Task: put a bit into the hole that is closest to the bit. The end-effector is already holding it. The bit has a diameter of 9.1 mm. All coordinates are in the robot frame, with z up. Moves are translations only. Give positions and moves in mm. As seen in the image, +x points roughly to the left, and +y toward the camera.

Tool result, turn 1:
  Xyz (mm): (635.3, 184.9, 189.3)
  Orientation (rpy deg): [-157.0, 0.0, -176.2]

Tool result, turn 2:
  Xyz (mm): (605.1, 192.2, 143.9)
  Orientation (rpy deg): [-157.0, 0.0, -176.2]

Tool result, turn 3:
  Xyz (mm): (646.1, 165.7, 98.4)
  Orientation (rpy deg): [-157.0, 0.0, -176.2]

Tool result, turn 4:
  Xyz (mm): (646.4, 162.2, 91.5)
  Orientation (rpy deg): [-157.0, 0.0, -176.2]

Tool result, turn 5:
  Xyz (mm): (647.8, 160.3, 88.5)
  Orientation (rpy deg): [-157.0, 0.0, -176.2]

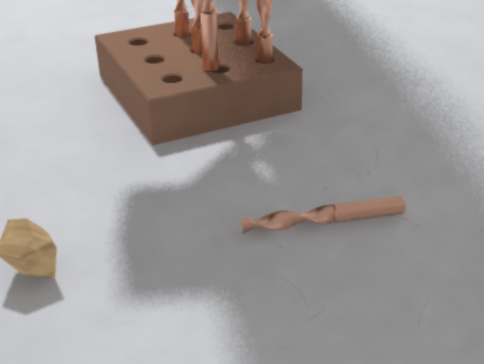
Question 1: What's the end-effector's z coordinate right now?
88.5

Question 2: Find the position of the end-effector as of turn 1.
(635.3, 184.9, 189.3)
